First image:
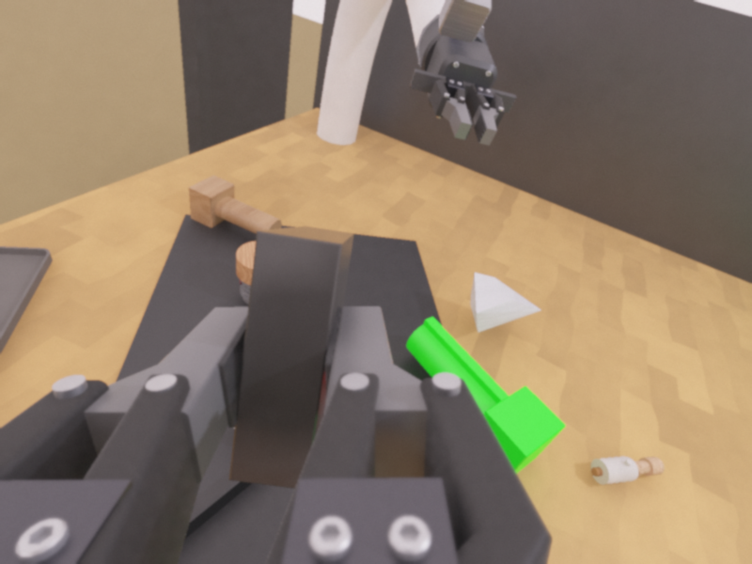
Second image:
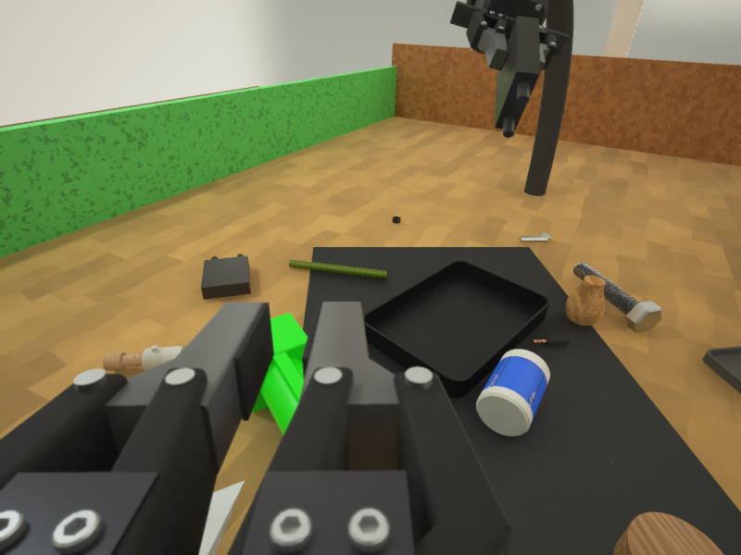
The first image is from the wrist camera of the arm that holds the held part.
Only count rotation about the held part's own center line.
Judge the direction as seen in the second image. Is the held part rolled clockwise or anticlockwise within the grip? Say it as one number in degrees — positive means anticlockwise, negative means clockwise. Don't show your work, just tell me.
+9
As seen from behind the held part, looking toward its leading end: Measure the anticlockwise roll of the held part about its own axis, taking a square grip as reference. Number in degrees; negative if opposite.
-9
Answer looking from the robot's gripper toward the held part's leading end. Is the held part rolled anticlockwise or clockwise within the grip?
Clockwise
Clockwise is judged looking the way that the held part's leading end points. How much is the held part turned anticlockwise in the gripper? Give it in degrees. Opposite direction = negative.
-9
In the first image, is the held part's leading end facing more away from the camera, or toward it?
Away
